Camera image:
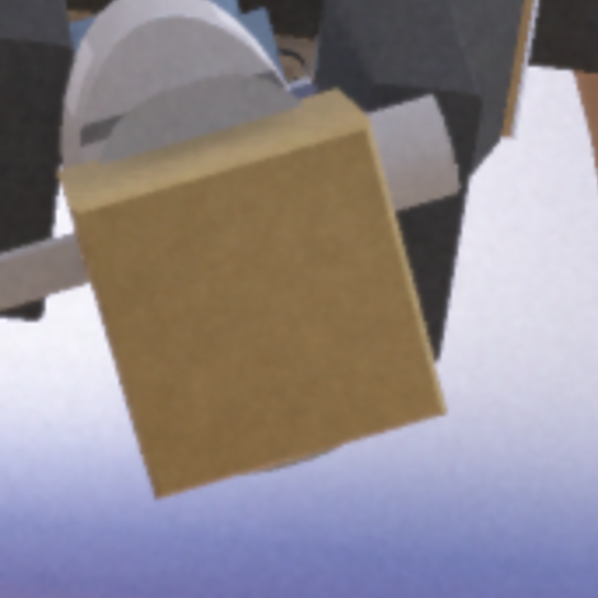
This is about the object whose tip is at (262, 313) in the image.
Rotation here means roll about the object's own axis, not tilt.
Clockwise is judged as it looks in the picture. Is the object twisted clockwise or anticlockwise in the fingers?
Anticlockwise
